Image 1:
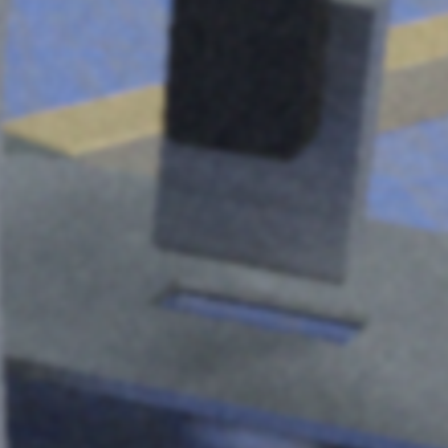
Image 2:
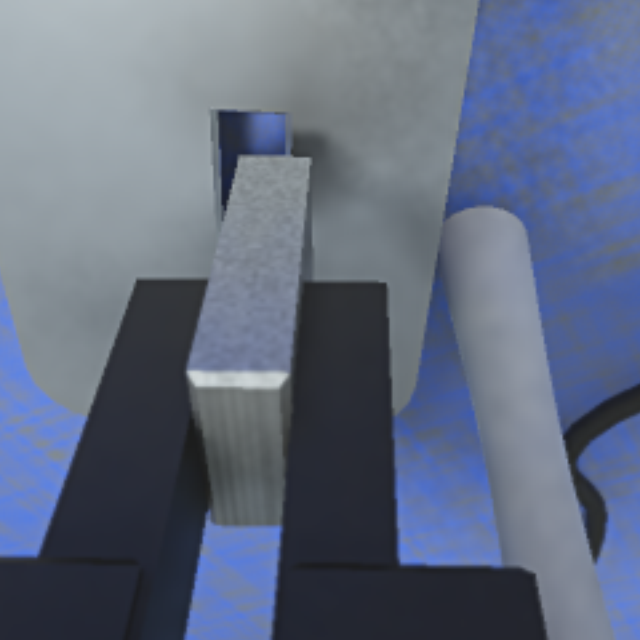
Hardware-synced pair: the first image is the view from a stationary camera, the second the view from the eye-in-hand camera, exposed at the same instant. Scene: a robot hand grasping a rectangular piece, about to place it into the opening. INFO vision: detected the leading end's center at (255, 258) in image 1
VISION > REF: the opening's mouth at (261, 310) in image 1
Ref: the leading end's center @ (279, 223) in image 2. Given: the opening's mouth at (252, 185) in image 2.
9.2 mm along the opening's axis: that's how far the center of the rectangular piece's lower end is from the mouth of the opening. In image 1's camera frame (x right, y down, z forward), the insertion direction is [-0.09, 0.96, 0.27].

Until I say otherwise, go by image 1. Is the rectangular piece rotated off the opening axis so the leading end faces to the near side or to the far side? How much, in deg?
far side, 0.3°

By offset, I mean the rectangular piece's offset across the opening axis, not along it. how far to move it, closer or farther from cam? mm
farther, 5 mm

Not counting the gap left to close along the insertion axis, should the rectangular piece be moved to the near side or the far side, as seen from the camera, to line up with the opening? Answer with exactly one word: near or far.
far
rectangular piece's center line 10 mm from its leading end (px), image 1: (263, 186)
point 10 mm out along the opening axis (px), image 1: (267, 239)
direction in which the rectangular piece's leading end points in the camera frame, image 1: [-0.10, 0.96, 0.27]
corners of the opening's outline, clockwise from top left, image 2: (216, 114), (285, 118), (283, 247), (222, 244)
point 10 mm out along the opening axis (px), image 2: (243, 226)
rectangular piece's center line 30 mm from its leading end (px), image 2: (255, 393)
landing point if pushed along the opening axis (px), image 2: (284, 186)
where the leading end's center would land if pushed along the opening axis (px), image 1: (249, 323)
